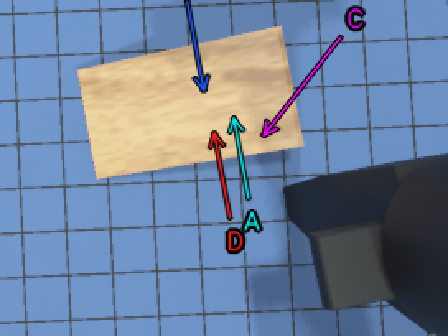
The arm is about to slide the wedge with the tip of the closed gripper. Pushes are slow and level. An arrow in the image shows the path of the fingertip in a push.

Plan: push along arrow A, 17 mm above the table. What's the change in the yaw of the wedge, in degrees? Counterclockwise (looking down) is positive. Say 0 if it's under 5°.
11
